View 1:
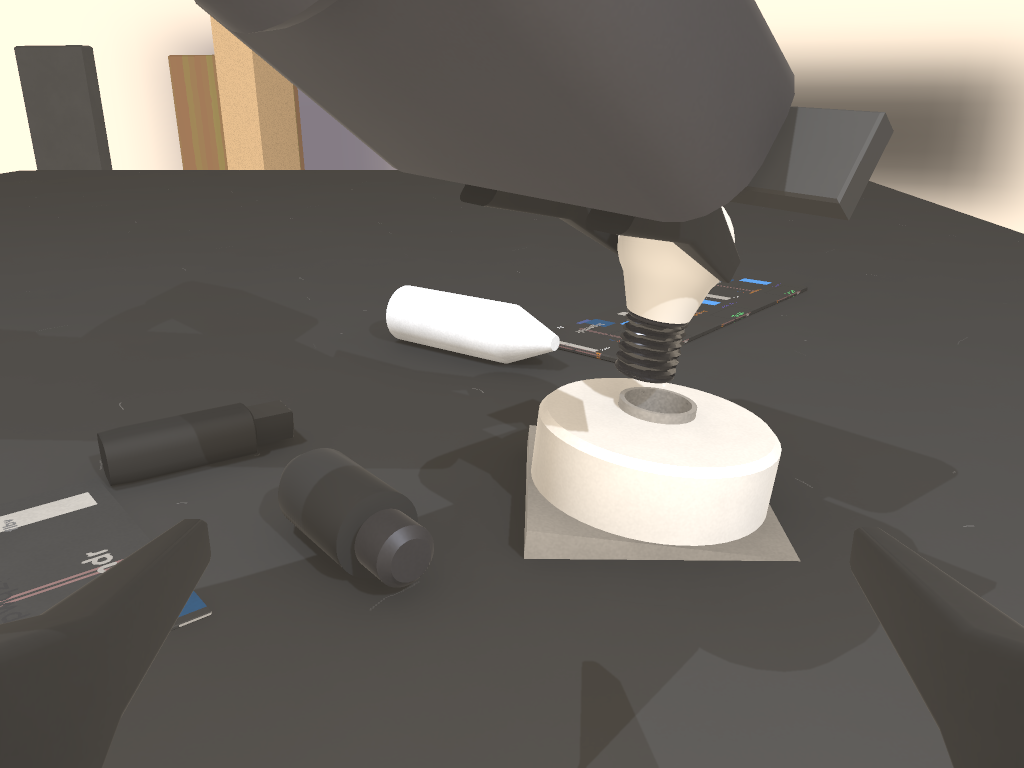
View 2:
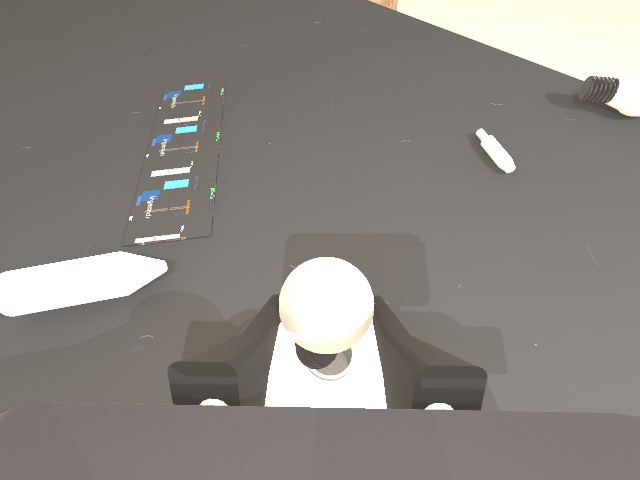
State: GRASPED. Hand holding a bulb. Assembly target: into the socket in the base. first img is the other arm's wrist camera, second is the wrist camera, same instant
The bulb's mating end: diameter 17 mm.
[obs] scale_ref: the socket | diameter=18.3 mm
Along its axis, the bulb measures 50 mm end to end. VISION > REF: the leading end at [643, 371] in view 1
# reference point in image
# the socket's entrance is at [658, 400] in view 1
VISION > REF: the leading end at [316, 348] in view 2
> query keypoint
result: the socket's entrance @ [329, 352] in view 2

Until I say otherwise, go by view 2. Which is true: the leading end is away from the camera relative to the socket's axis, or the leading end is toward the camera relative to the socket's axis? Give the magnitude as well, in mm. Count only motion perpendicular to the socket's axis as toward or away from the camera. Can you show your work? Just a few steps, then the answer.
View 2: leading end at [316, 348], socket at [329, 352]
View 1: leading end at [643, 371], socket at [658, 400]
Let g be the gap along the axis, d the offset away from view 2's camera, and s the offset to the right in view 2
s ≈ -5.6 mm
In view 2 it looks 0.6 mm out along the axis: 0.34 g + 0.94 d + 0.05 s = 0.6
In view 1 it looks 7.0 mm out along the axis: 0.94 g + 0.25 d - 0.22 s = 7.0
Solving: g = 6.5 mm, d = -1.4 mm
So: Toward, 1.4 mm
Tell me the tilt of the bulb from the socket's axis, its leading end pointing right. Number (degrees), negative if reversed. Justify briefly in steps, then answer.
Leading end at [316, 348]
50 mm back along its center line: [332, 279]
If it were straight, that would be at [319, 281]
The difference has a component of 11.8 px right
At about 3.62 px/mm, that's 11.8 / 3.62 = 3.3 mm
Its tail end leans asin(3.3 / 50) = 4° that way, so its leading end points left
So: -4
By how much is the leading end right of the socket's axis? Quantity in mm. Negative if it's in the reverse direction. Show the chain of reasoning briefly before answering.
Leading end at [316, 348], socket at [329, 352]
Gap along the axis ≈ 6.5 mm
Pushed straight in, it lands at [315, 354]
Its miss has a component of 13.7 px left
Scale that way ≈ 2.45 px/mm
Offset = 13.7 / 2.45 = 5.6 mm
So: -5.6
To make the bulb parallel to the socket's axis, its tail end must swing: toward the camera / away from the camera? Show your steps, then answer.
Leading end at [316, 348]
50 mm back along its center line: [332, 279]
If it were straight, that would be at [319, 281]
The difference has a component of 4.3 px away from the camera
At about 3.1 px/mm, that's 4.3 / 3.1 = 1.4 mm
Its tail end leans asin(1.4 / 50) = 2° that way, so its leading end points toward the camera
So: Toward
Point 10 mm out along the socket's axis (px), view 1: [664, 365]
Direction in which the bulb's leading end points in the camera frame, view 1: [-0.17, 0.91, 0.37]
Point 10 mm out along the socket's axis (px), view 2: [331, 343]
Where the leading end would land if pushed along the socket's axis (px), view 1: [640, 394]
